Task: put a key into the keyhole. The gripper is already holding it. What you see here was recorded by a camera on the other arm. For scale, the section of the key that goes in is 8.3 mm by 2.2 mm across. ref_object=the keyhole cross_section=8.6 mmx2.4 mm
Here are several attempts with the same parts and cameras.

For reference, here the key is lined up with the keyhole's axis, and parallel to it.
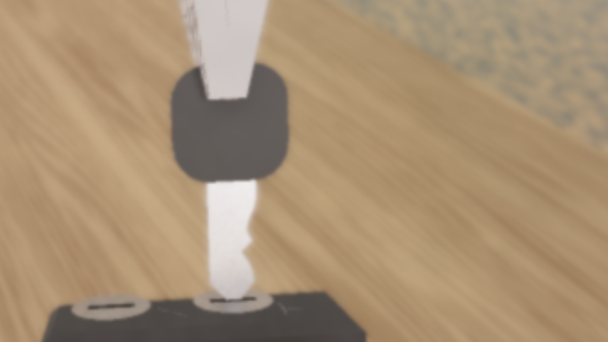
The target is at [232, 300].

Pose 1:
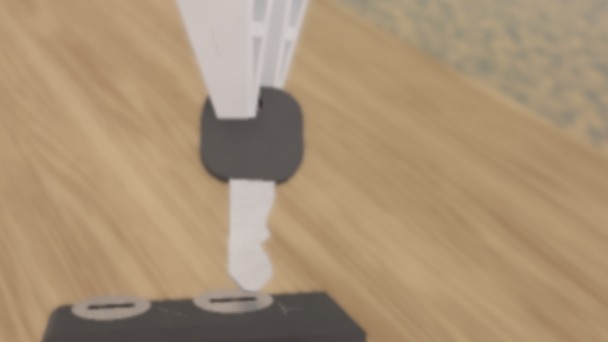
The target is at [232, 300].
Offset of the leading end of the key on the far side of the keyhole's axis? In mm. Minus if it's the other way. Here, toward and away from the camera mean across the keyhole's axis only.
0.6

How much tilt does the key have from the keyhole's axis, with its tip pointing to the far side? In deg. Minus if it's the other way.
-30

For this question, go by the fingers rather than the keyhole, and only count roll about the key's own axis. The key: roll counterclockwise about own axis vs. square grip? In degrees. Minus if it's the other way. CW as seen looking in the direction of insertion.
34

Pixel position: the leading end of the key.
[251, 291]

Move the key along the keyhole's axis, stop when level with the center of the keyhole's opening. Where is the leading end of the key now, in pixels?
[251, 298]

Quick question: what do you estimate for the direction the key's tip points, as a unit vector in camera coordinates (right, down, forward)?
[-0.04, 0.96, -0.29]

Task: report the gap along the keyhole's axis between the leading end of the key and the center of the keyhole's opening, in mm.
1.4

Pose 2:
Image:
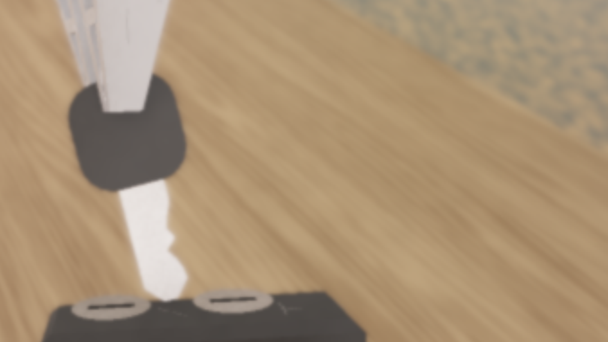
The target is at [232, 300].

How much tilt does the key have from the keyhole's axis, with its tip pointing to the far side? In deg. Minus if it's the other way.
-10

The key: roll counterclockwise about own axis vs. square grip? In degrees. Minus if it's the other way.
-18

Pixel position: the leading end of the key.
[171, 298]

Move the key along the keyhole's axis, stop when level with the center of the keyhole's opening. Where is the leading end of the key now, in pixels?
[171, 301]

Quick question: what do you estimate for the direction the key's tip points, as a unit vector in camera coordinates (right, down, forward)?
[0.25, 0.97, 0.02]

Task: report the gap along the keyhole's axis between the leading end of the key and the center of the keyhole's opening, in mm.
0.6

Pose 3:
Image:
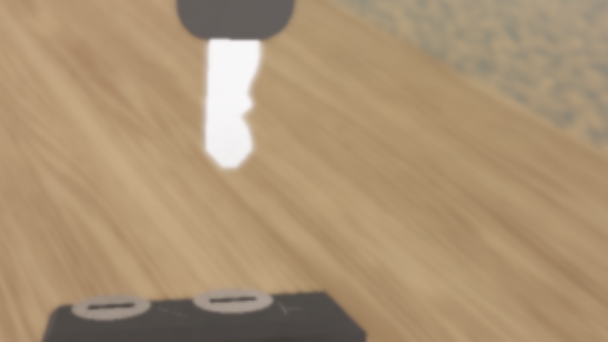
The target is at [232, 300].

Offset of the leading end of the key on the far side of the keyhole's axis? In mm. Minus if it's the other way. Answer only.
2.3

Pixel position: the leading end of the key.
[228, 165]

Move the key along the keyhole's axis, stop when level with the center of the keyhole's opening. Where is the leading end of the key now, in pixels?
[230, 296]

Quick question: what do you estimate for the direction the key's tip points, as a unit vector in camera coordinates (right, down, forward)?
[-0.02, 0.98, 0.22]

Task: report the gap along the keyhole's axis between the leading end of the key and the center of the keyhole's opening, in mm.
24.3
